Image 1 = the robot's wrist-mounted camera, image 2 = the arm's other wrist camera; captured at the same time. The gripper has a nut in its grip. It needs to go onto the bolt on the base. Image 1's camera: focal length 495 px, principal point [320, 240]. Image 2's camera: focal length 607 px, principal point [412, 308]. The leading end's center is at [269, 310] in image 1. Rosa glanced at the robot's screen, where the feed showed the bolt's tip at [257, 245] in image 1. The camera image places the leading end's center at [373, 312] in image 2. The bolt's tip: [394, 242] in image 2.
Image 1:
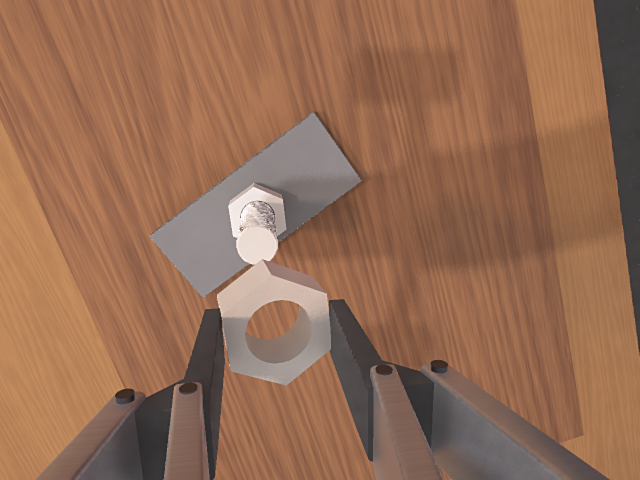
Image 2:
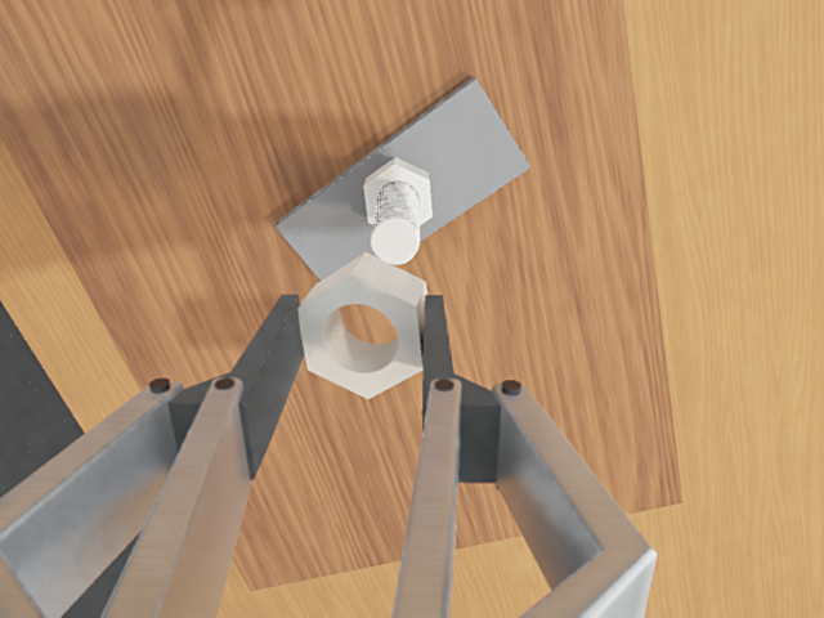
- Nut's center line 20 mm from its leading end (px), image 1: [279, 331]
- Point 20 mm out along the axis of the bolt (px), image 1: [257, 255]
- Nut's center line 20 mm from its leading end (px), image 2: [360, 338]
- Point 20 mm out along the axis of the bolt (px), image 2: [393, 256]
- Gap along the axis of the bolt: 86 mm
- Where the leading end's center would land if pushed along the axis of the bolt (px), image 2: [384, 235]
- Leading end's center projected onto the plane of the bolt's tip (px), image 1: [266, 251]
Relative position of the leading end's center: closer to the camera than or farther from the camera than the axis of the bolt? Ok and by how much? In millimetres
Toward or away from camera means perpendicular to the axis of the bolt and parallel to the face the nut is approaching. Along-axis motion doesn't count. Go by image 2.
Closer, 3 mm
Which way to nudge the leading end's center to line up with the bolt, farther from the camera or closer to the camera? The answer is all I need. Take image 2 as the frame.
Farther
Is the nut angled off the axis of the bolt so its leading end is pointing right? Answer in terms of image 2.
Yes
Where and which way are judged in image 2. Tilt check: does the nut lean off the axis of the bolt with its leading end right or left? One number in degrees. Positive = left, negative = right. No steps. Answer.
-9.1
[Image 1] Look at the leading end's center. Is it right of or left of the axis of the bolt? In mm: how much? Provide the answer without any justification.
Right, 5 mm
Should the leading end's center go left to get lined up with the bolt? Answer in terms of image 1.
Yes
